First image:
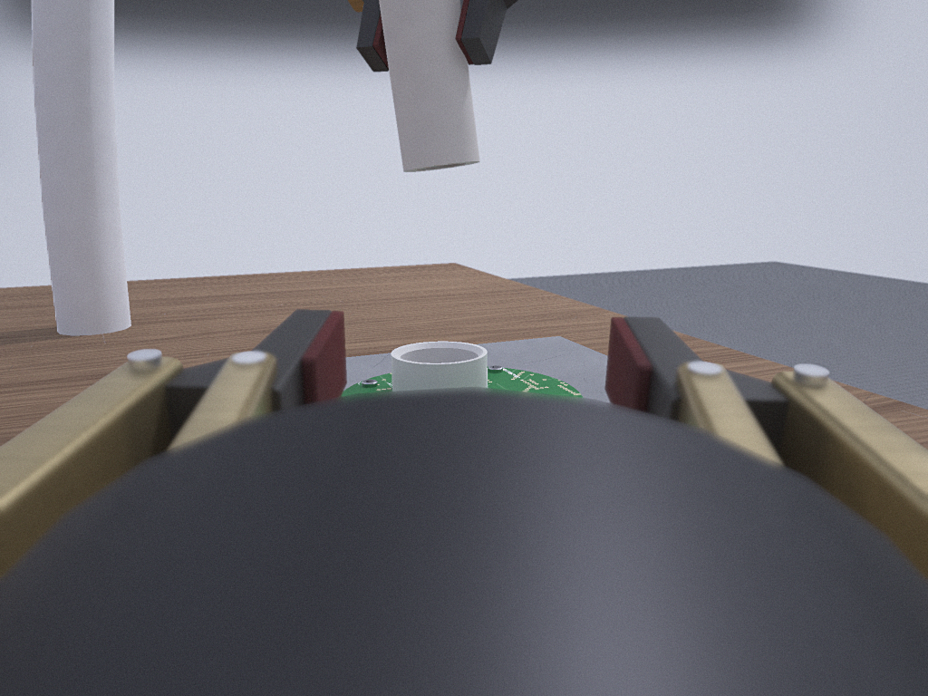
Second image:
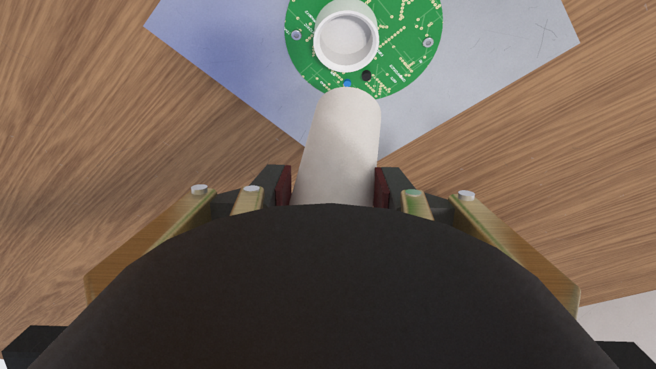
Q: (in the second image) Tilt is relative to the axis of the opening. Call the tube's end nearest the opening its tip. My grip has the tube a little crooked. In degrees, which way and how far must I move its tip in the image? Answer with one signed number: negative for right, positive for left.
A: 7°

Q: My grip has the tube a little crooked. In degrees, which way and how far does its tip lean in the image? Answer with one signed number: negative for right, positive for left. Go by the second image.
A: -7°

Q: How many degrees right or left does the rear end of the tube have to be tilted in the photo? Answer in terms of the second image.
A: 7° right.

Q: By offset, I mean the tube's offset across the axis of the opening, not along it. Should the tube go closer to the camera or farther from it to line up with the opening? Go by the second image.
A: Farther

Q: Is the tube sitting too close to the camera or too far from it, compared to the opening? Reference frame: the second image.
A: Too close
